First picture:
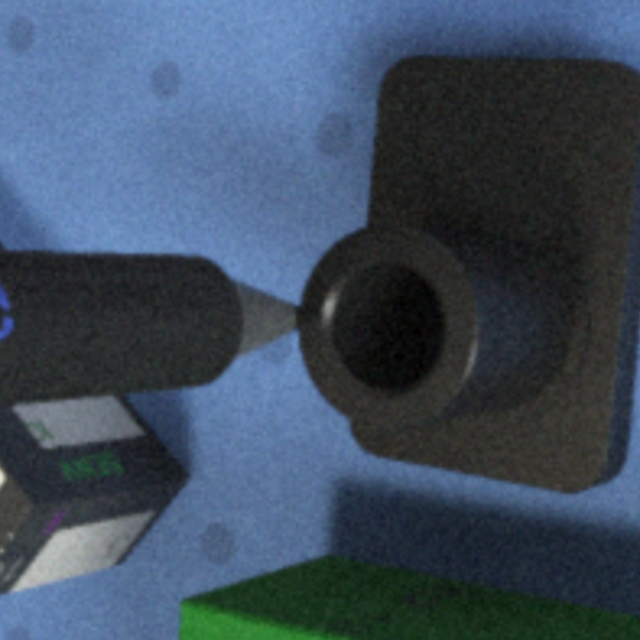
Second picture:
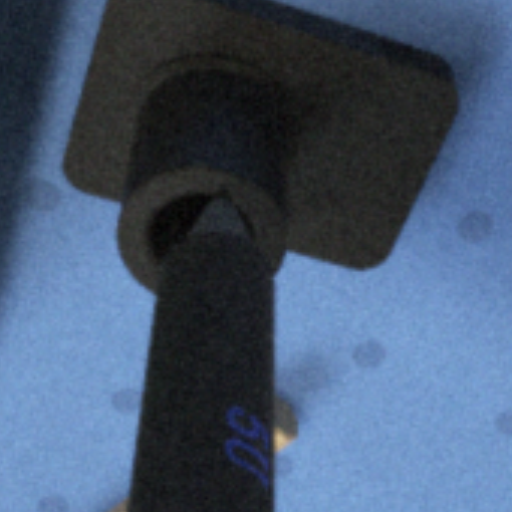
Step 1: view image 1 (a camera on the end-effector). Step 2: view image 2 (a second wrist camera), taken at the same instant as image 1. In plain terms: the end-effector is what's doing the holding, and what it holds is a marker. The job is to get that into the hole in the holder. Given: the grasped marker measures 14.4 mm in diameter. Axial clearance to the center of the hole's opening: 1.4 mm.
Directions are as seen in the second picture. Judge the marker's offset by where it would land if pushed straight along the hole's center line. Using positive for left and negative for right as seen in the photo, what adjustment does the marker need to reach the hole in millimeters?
+2.3 mm

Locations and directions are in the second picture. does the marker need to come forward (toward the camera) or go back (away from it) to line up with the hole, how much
back, 9.3 mm

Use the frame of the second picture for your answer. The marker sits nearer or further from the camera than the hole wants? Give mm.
Nearer, 9.3 mm.

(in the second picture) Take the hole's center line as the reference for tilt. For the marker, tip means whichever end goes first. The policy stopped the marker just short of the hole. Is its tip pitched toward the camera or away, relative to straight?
Its tip is pitched away from the camera.

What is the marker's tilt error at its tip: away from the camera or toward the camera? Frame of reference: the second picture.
The tip is off by 3° away from the camera.

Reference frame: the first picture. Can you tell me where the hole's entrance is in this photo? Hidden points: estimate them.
(382,326)

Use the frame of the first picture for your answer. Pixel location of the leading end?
(308,316)

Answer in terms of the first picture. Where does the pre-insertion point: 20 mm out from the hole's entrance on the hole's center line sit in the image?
(293,330)

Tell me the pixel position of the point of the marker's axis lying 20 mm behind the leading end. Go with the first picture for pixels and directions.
(205,320)

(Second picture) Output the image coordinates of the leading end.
(222,193)

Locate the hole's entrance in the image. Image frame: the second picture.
(202,241)

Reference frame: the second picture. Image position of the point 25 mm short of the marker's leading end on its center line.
(215,292)

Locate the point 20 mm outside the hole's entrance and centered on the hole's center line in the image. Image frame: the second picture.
(194,327)

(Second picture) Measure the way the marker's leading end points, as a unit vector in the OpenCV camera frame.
[-0.03, -0.57, 0.82]

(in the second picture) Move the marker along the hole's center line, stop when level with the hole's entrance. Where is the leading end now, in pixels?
(222,187)

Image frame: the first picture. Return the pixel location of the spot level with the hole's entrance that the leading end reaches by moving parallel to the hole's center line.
(314,316)
